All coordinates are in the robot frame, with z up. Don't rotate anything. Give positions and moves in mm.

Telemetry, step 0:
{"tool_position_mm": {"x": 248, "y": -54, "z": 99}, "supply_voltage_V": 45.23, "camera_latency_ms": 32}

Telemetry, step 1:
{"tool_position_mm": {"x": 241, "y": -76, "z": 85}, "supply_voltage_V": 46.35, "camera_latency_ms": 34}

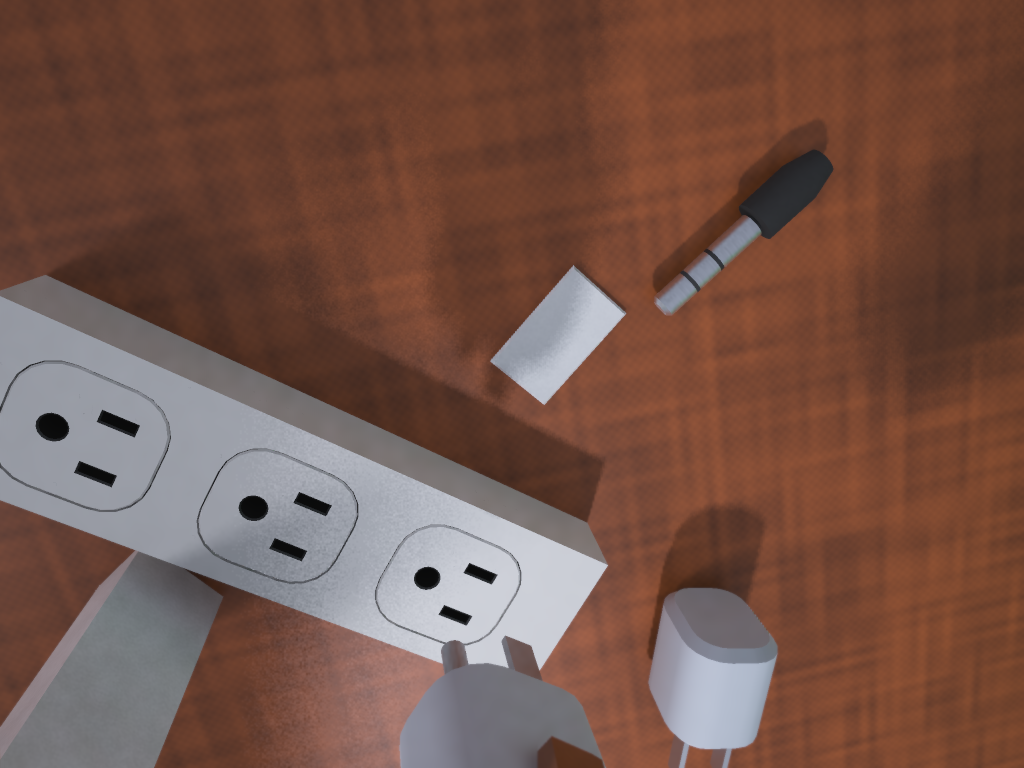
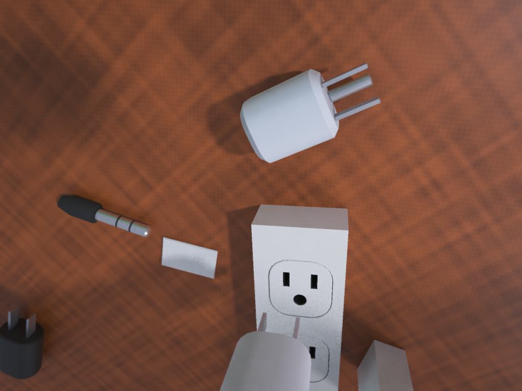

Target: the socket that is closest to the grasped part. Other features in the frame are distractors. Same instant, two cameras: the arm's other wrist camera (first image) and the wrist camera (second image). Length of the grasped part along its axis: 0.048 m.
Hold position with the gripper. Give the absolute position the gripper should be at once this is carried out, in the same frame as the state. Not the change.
{"x": 241, "y": -76, "z": 85}

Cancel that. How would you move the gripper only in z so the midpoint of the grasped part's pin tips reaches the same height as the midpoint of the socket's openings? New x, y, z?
{"x": 241, "y": -76, "z": 55}
